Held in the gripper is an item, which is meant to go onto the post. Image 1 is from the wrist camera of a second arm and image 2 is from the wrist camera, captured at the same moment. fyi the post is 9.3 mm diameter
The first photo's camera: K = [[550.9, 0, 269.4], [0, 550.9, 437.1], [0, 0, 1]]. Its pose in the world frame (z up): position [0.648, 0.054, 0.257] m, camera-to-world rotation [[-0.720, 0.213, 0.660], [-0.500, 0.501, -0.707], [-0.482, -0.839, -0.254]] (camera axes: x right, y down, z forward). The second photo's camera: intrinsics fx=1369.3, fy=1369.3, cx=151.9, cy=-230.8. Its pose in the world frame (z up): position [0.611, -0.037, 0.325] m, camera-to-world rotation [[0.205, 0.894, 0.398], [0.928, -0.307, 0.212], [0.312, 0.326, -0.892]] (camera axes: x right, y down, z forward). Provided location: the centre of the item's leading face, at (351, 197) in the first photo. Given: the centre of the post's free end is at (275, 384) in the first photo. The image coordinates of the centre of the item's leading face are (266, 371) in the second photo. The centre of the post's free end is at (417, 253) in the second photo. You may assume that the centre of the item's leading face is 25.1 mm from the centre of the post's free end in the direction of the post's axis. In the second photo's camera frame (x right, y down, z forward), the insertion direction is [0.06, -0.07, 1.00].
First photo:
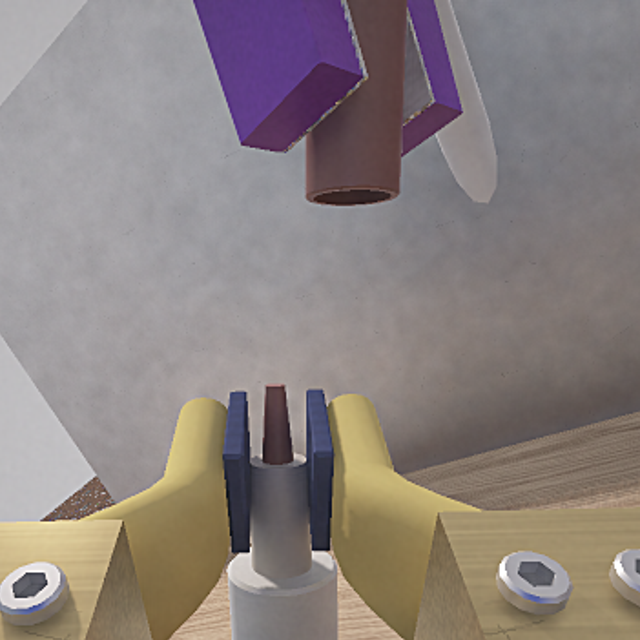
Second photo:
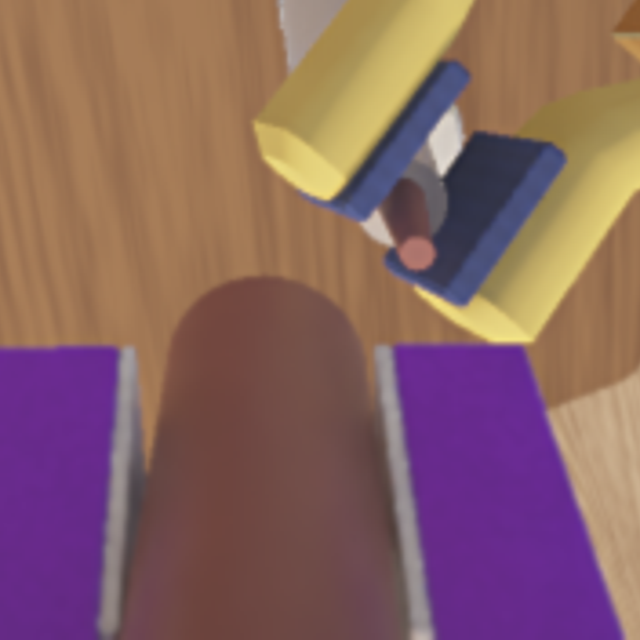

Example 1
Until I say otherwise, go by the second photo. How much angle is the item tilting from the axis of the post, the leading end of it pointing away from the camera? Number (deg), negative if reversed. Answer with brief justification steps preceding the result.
If it were straight, the item would be seen about 28° from end-on
It's seen about 28° from end-on
Its back end leans 28 - 28 = 0°
Answer: 0

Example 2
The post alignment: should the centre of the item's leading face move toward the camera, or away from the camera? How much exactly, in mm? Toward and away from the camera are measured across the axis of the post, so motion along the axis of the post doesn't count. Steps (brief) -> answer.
The second photo: leading end at (266, 371), post at (417, 253)
The first photo: leading end at (351, 197), post at (275, 384)
Let g be the gap along the axis, d the offset away from the second photo's camera, and s the offset to the right in the second photo
s ≈ -12.4 mm
In the second photo it looks 4.4 mm out along the axis: 0.42 g + 0.9 d + 0.11 s = 4.4
In the first photo it looks 25.8 mm out along the axis: 0.99 g + 0.1 d - 0.12 s = 25.8
Solving: g = 25.1 mm, d = -5.3 mm
Answer: 5.3 mm away
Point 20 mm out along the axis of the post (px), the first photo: (269, 234)
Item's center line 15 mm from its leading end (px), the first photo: (354, 78)
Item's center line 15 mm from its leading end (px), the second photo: (264, 510)
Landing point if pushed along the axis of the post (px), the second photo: (259, 218)
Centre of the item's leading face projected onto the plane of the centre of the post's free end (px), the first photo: (352, 375)

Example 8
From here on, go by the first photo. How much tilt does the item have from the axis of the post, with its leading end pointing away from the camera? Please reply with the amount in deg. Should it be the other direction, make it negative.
-1
